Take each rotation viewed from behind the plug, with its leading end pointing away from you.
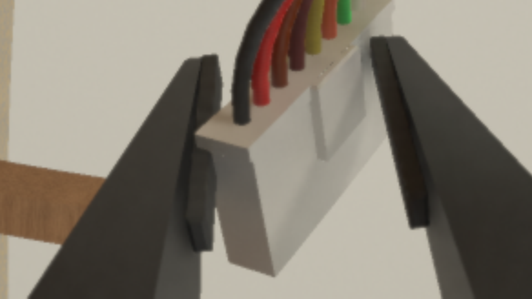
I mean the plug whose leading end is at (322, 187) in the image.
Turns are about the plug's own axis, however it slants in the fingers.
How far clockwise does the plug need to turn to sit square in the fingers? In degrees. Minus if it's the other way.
-31.9
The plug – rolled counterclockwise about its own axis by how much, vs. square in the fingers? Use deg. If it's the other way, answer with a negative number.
-31.9
